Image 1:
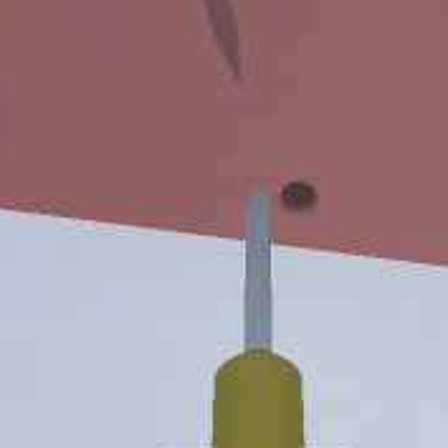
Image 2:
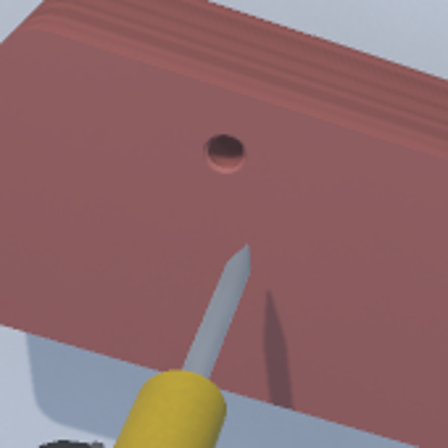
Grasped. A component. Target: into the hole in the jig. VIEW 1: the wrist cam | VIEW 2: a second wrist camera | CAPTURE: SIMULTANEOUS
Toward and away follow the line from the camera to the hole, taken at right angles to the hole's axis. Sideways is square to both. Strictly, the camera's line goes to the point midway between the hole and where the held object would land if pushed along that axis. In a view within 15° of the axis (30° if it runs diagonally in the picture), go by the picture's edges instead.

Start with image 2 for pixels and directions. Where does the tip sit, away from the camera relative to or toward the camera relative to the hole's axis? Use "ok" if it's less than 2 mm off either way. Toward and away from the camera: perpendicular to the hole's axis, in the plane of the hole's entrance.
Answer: Away

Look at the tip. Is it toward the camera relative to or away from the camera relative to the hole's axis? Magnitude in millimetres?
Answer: 6.1 mm away
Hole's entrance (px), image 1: (297, 197)
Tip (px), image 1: (258, 187)
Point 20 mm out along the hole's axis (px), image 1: (303, 329)
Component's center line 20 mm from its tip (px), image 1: (258, 327)
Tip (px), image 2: (247, 245)
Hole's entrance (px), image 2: (224, 154)
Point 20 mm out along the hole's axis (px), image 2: (175, 253)
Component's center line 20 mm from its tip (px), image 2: (200, 361)
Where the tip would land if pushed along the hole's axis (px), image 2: (259, 215)
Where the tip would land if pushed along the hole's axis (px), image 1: (258, 150)

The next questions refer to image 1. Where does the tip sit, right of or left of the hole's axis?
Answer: Left
